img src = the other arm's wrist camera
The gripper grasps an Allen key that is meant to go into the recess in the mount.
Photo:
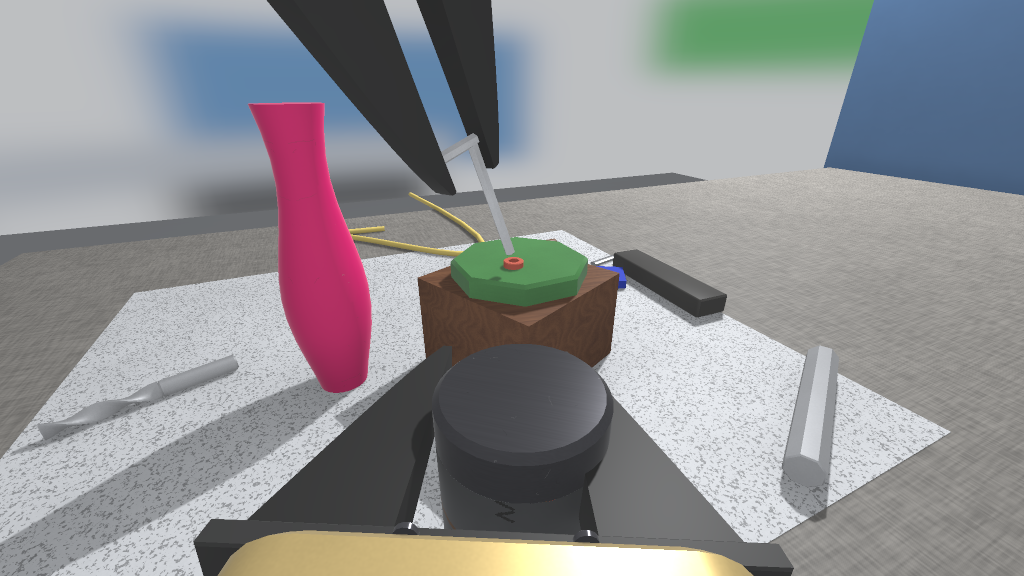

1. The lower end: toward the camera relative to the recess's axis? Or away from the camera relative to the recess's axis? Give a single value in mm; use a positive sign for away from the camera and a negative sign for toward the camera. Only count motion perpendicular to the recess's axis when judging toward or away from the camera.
-6.1

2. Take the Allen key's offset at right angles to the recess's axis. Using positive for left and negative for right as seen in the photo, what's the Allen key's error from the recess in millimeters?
+1.6 mm

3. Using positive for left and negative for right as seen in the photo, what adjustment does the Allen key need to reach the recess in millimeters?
-1.6 mm

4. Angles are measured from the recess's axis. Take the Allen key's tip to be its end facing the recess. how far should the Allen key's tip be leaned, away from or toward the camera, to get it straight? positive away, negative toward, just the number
-11°

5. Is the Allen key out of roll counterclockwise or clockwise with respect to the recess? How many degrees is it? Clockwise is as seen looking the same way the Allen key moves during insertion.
Hard to tell from this view: probably between 25° clockwise and 21° counterclockwise. A closer look or another angle would help.

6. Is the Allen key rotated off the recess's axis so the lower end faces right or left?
Right

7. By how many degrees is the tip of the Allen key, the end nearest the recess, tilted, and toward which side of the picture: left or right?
17° to the right
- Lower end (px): [510, 252]
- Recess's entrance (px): [513, 260]
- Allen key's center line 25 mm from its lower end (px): [494, 208]
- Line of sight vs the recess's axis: 69°
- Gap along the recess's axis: 6.3 mm
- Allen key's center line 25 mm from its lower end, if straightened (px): [510, 203]
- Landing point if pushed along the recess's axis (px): [510, 264]
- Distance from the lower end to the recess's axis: 6.3 mm
